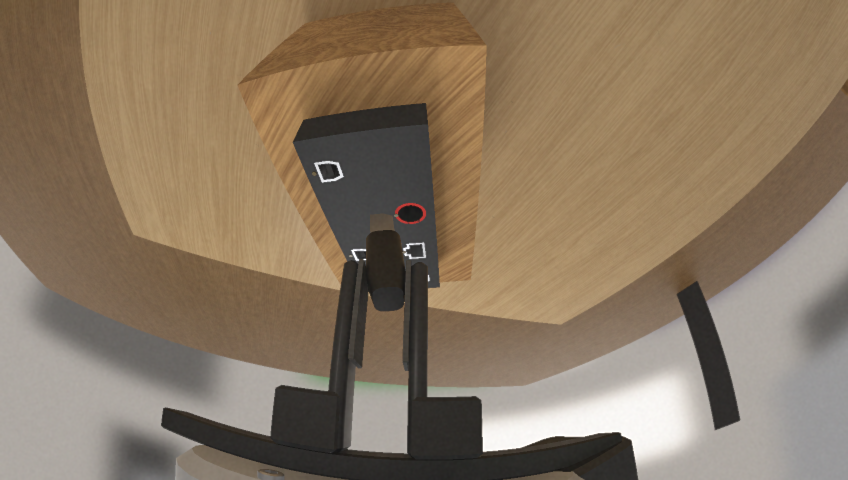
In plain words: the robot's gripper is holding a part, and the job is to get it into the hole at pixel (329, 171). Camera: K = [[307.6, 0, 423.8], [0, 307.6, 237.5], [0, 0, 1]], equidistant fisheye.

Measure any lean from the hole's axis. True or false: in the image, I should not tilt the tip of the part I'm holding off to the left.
True

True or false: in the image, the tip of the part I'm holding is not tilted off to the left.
False

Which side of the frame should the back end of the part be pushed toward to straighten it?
Left

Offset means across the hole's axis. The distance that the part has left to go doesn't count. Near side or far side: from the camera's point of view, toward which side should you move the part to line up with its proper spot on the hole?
Far side

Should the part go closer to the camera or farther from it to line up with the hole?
Farther

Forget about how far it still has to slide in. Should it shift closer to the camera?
No

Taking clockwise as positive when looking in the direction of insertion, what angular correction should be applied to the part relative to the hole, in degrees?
-6.0°

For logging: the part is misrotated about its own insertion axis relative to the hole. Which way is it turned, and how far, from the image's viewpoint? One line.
clockwise 6.0 degrees

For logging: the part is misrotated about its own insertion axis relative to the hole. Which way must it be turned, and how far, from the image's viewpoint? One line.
counterclockwise 6.0 degrees

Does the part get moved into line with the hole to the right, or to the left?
left

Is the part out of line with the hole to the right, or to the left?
right

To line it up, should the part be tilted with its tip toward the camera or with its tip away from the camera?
Tilt it 17.2° with its tip toward the camera.

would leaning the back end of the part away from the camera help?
yes
